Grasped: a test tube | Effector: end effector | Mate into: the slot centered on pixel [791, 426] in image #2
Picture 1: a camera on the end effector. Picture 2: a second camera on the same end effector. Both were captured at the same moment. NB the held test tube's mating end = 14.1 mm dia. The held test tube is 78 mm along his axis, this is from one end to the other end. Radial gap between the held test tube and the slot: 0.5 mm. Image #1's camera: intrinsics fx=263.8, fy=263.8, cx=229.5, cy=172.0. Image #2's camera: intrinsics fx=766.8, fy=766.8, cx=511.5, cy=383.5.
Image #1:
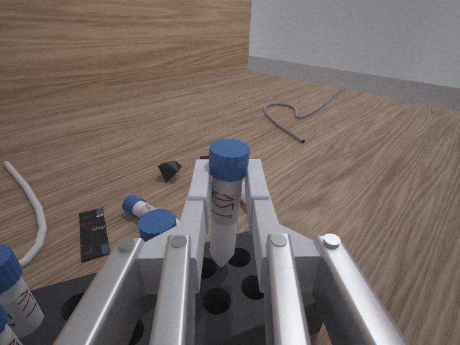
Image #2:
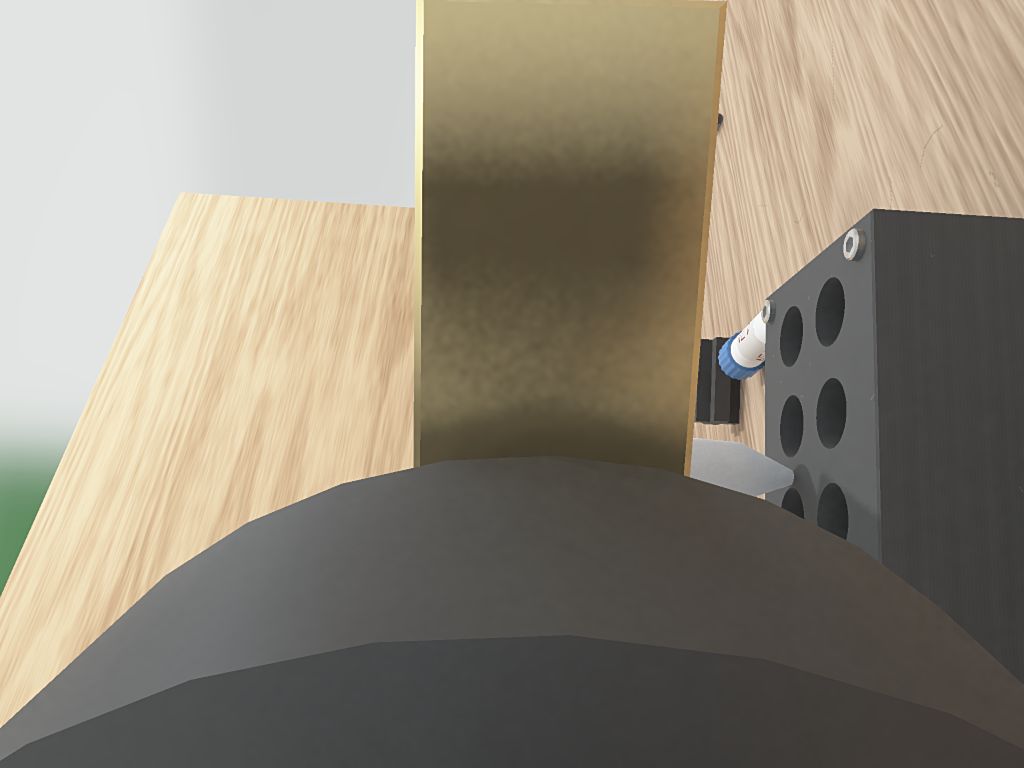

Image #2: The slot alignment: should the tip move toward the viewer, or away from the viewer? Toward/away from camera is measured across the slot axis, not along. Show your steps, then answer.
Image #2: tip at [790, 477], slot at [791, 426]
Image #1: tip at [221, 264], slot at [238, 257]
Let g be the gap along the axis, d the offset away from image #2's camera, and s the offset downward in image #2
s ≈ 12.1 mm
In image #2 it looks -0.5 mm out along the axis: 0.94 g + 0.35 d - 0.01 s = -0.5
In image #1 it looks -5.2 mm out along the axis: 0.66 g + 0.71 d - 0.26 s = -5.2
Solving: g = 1.0 mm, d = -3.9 mm
Final answer: Away
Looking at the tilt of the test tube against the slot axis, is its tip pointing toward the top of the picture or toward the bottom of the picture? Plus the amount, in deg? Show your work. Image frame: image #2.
Tip at [790, 477]
20 mm back along its center line: [706, 469]
If it were straight, that would be at [705, 472]
The difference has a component of 2.7 px toward the top of the picture
At about 4.3 px/mm, that's 2.7 / 4.3 = 0.6 mm
Its back end leans asin(0.6 / 20) = 2° that way, so its tip points toward the bottom of the picture
Final answer: Down, 2°
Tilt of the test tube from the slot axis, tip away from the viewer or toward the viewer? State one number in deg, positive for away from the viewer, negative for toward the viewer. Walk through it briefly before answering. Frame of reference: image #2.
Tip at [790, 477]
20 mm back along its center line: [706, 469]
If it were straight, that would be at [705, 472]
The difference has a component of 0.8 px toward the viewer
At about 1.14 px/mm, that's 0.8 / 1.14 = 0.7 mm
Its back end leans asin(0.7 / 20) = 2° that way, so its tip points away from the viewer
Final answer: +2
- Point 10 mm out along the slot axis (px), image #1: [239, 245]
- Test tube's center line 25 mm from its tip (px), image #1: [223, 234]
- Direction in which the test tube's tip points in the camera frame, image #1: [-0.07, 0.84, 0.54]
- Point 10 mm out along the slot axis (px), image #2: [749, 423]
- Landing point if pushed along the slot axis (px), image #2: [795, 477]
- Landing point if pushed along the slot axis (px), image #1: [221, 266]
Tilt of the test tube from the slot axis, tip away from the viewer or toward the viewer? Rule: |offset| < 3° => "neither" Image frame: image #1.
neither
